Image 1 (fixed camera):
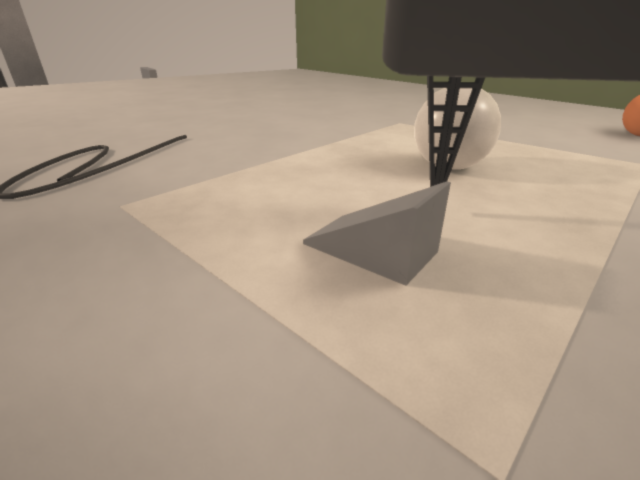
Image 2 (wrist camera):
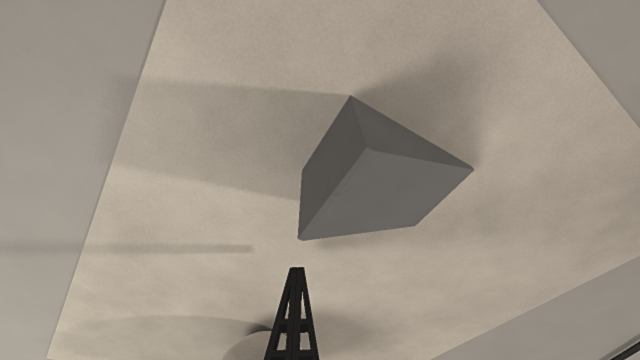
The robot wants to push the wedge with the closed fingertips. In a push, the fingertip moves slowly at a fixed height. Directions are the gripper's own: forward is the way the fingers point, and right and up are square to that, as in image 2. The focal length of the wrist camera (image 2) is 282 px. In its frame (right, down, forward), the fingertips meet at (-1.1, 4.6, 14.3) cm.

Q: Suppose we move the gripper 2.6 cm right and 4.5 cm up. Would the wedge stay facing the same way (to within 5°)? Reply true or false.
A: true
